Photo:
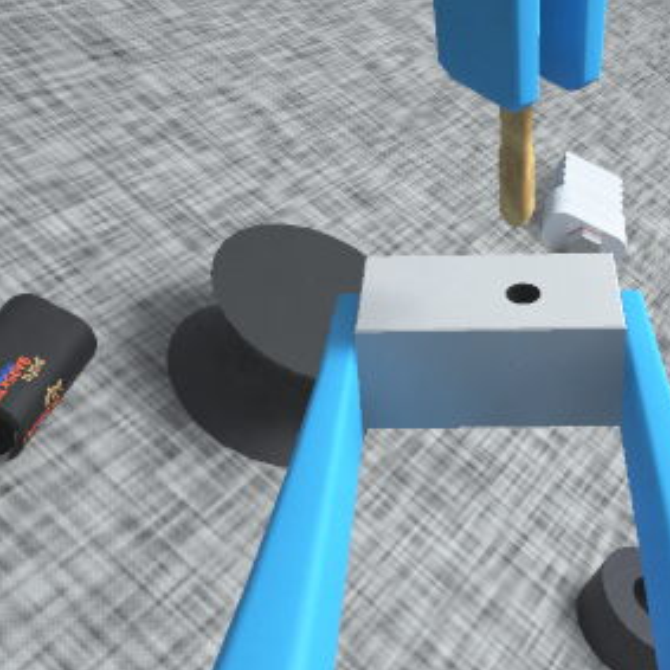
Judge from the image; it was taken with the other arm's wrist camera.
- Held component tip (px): (516, 221)
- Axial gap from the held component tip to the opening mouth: 11.5 mm
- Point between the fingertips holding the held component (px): (518, 81)
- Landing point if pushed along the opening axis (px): (516, 296)
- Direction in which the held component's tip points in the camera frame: [0.02, 0.89, 0.45]
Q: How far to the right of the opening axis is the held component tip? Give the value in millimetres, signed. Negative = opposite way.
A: -0.8
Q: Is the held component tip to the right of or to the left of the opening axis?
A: Left
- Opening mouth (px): (523, 293)
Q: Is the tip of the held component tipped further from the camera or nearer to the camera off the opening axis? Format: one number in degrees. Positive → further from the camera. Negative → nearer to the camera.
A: 0
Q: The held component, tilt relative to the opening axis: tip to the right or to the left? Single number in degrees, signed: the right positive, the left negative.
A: 0
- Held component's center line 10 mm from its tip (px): (516, 151)
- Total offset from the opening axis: 1.1 mm
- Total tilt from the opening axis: 0°
